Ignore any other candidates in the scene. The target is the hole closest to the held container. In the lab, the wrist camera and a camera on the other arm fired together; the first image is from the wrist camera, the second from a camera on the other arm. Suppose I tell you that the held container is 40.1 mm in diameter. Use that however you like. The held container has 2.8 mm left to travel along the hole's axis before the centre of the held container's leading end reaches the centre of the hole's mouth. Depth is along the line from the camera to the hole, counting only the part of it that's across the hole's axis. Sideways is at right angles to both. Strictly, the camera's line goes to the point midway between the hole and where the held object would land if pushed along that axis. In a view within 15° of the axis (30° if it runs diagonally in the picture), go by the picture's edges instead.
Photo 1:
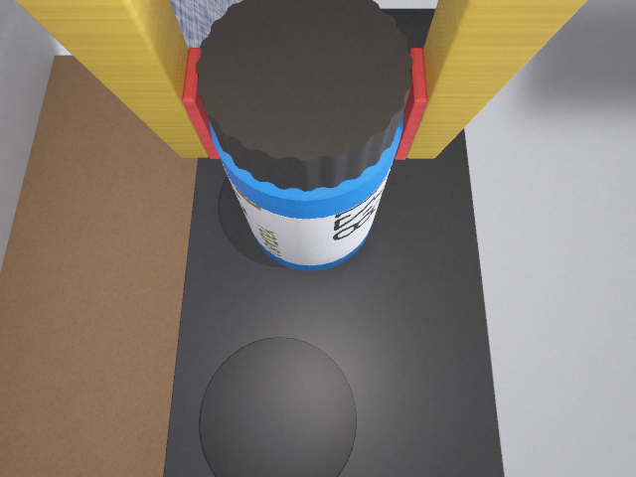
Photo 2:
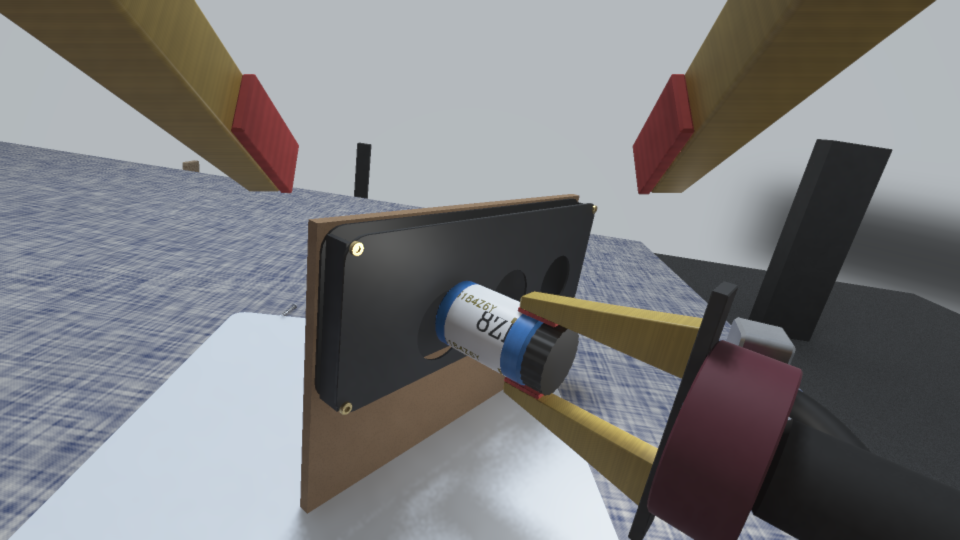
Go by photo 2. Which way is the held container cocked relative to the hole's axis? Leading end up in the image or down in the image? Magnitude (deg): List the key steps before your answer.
Leading end at (456, 311)
50 mm back along its center line: (525, 344)
If it were straight, that would be at (525, 344)
The difference has a component of 0.0 px up in the image
At about 1.85 px/mm, that's 0.0 / 1.85 = 0.0 mm
Its back end leans asin(0.0 / 50) = 0° that way
=> 0°
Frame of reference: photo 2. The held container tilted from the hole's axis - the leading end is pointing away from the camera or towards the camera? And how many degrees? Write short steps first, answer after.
If it were straight, the held container would be seen about 56° from end-on
It's seen about 56° from end-on
Its back end leans 56 - 56 = 0°
=> 0°
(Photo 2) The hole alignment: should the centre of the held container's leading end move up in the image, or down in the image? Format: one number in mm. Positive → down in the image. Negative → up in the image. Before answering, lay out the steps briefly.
Leading end at (456, 311), hole at (444, 324)
Gap along the axis ≈ 2.8 mm
Pushed straight in, it lands at (452, 309)
Its miss has a component of 17.3 px up in the image
Scale that way ≈ 1.67 px/mm
Offset = 17.3 / 1.67 = 10.4 mm
=> 10.4
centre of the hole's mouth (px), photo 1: (285, 202)
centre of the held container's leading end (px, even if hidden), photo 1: (311, 213)
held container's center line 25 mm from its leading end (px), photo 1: (309, 180)
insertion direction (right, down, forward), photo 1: [0.01, 0.32, 0.95]
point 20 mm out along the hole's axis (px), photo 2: (470, 338)
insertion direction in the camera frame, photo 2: [-0.77, -0.32, 0.56]
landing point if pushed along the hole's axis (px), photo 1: (311, 216)
